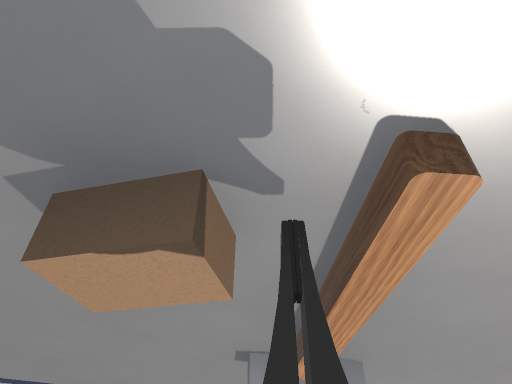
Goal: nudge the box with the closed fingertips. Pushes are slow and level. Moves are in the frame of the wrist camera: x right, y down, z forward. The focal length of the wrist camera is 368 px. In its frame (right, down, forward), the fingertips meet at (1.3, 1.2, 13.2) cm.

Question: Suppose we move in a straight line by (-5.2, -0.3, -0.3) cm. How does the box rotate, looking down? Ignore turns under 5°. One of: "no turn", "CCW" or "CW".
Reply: CCW

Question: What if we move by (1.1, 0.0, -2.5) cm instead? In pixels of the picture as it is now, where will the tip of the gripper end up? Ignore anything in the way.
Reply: (339, 233)

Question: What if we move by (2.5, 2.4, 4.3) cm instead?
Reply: (336, 267)
